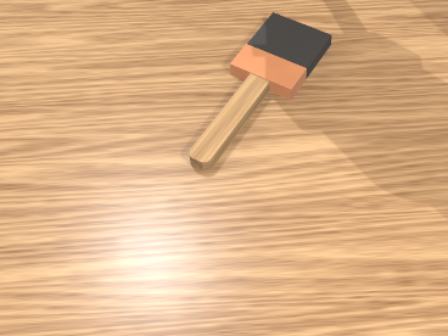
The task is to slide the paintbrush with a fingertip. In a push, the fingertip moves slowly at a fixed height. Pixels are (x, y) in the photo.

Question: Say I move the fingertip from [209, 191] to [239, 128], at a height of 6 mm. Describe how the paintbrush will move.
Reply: It slides along with almost no turn.
